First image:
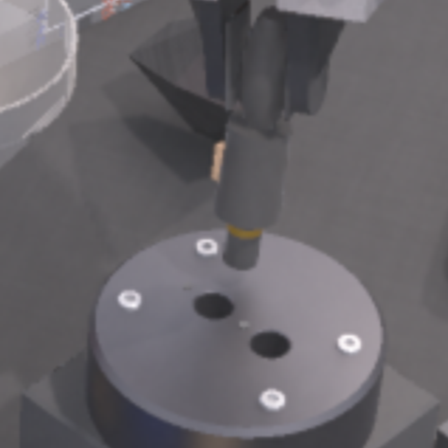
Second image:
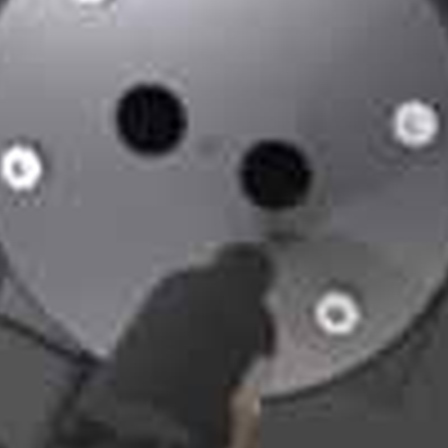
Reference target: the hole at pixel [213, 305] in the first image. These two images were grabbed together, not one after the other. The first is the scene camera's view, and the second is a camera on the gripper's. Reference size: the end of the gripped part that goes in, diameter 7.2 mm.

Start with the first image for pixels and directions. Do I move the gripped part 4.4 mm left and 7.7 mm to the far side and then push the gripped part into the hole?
No. That move goes the wrong way. Tilt the gripped part's tail end 2° left and 8° to the near side, pivoting on its tip. Shift the gripped part 4.4 mm left and 7.7 mm to the near side. Then slide it straight in.
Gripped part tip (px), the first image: (240,260)
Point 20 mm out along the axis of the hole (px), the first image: (220,231)
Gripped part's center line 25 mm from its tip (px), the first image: (255,156)
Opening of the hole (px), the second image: (275,177)
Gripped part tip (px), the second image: (243,271)
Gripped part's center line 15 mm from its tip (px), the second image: (199,348)
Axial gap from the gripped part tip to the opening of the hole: 5.7 mm
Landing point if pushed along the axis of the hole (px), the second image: (258,253)
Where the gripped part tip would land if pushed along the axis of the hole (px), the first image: (238,281)

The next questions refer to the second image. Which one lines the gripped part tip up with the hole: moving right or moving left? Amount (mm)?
2.0 mm right

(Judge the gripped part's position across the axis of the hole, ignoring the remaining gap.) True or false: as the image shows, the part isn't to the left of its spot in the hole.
False
